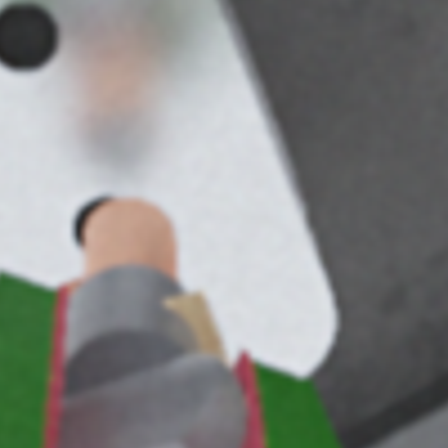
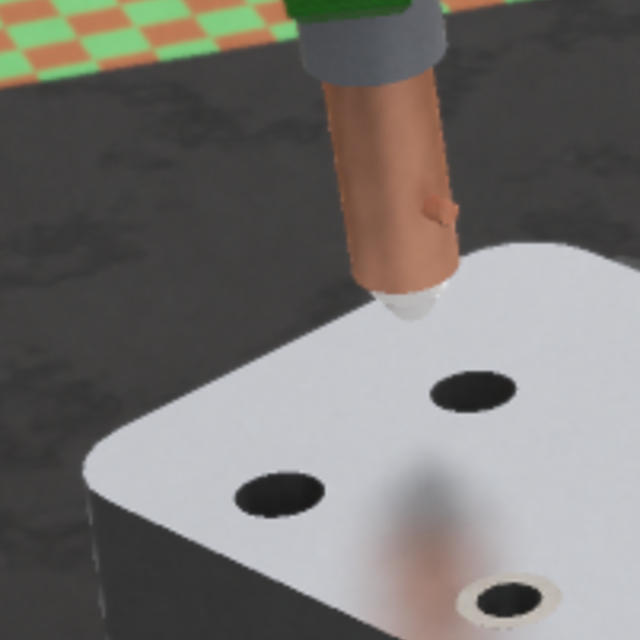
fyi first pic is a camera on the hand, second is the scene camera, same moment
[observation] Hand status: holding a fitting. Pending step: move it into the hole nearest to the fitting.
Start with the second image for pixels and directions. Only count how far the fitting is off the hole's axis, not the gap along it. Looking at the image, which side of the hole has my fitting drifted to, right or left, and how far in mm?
Left, 5.2 mm

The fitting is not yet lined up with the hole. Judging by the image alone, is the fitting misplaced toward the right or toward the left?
Toward the left

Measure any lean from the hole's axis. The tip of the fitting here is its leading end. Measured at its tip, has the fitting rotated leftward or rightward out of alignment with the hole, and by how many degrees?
Rightward, 3°

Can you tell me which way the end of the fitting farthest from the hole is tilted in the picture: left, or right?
Left

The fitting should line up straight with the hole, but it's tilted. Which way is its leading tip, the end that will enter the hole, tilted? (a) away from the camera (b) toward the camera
a
